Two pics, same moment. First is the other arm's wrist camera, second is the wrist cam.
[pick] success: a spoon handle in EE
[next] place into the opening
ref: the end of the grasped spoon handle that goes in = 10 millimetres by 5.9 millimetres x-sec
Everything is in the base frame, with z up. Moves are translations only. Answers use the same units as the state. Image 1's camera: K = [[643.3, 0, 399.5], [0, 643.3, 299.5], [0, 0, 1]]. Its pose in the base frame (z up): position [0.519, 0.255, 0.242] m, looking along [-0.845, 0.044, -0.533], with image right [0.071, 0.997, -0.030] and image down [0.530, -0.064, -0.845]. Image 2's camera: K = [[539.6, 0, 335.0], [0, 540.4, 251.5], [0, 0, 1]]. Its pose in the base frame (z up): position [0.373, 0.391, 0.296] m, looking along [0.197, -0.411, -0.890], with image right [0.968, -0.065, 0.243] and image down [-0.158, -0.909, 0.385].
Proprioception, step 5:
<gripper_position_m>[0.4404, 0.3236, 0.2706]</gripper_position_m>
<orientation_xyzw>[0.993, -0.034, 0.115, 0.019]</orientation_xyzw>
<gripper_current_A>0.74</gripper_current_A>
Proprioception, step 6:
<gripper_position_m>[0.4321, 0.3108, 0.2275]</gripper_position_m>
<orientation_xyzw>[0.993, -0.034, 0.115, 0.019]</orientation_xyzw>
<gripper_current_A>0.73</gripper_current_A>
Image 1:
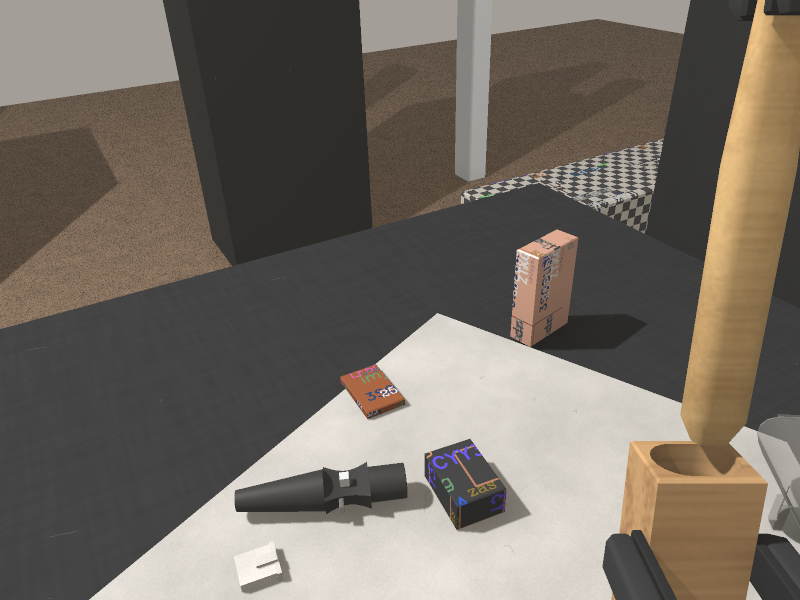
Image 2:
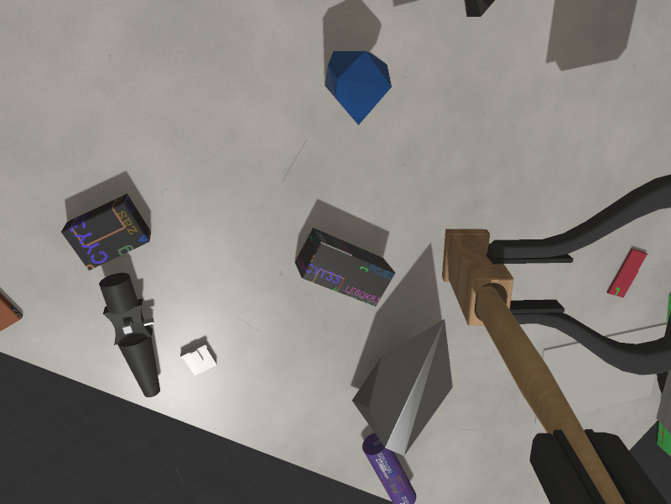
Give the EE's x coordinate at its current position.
0.4321 m

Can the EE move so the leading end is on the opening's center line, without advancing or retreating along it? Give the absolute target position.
[0.4348, 0.3073, 0.2284]

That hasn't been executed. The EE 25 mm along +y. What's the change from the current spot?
[0.0000, 0.0250, 0.0000]

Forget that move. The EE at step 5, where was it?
[0.4404, 0.3236, 0.2706]
